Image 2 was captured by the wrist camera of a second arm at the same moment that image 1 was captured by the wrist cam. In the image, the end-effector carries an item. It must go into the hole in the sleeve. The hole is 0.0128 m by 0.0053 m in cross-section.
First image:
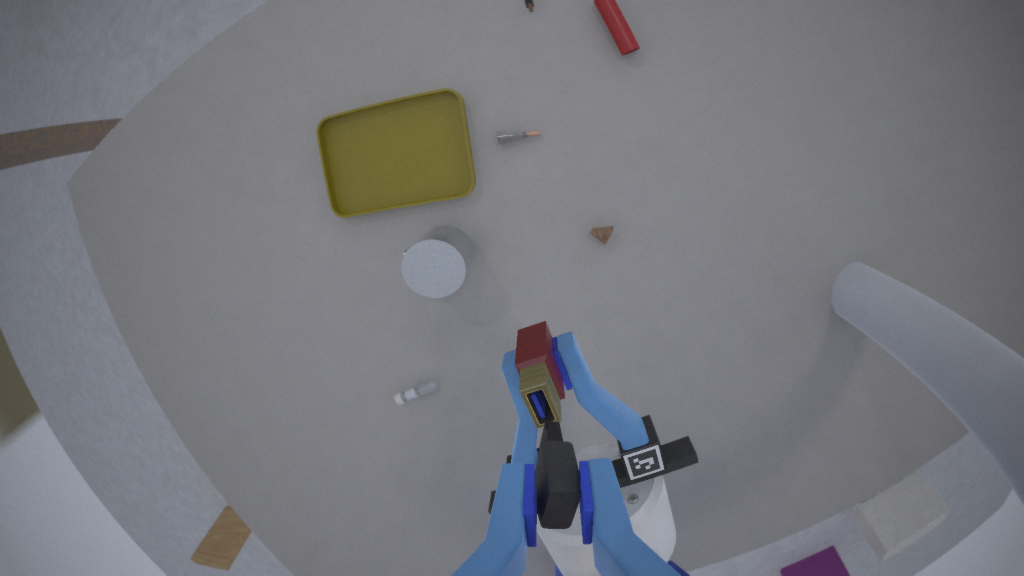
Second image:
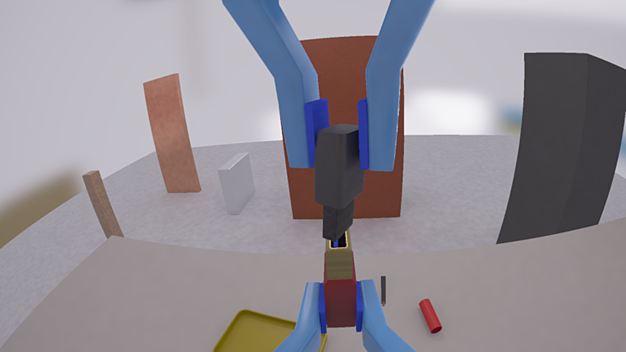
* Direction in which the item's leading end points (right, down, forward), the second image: [0.00, 0.93, 0.36]

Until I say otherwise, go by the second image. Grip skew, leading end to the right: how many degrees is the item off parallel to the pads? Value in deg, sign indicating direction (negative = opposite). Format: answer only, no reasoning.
-5
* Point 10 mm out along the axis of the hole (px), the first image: [541, 427]
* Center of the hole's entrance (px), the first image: [540, 407]

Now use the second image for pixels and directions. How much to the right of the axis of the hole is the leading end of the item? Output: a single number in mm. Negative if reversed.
0
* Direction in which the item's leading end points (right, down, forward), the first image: [-0.02, -0.30, 0.95]

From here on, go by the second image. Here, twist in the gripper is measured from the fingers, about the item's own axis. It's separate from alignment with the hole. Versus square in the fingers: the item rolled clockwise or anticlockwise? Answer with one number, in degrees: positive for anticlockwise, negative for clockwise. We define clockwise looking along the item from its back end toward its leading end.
-13

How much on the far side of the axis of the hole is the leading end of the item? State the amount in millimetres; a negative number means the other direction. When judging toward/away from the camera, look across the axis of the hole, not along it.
-7

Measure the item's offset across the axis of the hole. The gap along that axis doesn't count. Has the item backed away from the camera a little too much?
No
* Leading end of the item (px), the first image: [548, 436]

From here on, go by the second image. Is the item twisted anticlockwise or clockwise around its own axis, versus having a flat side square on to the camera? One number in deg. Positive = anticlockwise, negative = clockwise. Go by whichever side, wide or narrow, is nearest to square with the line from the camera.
-26
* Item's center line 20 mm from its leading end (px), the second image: [341, 169]
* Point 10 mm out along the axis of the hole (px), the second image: [336, 211]

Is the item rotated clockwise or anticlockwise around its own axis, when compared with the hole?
Clockwise

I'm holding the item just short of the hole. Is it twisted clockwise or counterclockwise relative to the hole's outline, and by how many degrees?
Clockwise, 29 degrees.
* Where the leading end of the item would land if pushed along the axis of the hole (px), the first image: [548, 422]
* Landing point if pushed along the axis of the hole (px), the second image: [339, 248]
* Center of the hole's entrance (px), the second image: [338, 236]
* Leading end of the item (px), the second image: [338, 230]

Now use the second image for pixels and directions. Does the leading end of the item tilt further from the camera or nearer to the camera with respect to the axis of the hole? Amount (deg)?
Nearer, 1°

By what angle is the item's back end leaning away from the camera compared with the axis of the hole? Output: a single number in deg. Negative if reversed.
+1

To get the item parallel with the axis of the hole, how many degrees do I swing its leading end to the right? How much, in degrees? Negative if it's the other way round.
+5

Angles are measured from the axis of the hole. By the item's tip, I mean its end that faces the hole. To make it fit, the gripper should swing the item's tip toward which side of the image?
Right
